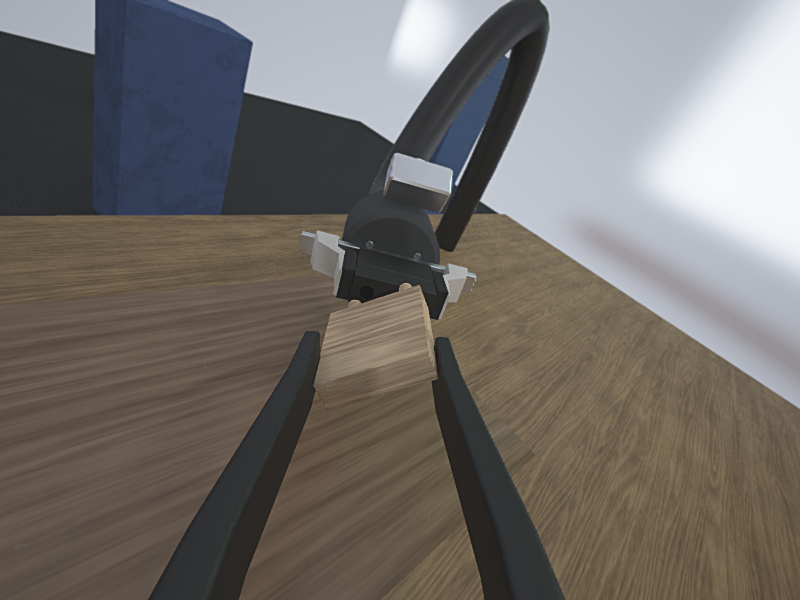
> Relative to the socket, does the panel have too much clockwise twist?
No.

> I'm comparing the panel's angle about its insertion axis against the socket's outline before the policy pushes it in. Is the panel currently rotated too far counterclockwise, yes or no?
Yes.

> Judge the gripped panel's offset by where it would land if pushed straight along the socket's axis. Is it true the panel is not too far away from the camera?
Yes

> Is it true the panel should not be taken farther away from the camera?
No

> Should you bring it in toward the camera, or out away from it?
Out away from it

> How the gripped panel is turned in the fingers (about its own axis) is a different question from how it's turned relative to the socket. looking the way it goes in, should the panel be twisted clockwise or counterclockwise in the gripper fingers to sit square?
clockwise

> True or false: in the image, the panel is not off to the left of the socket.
False
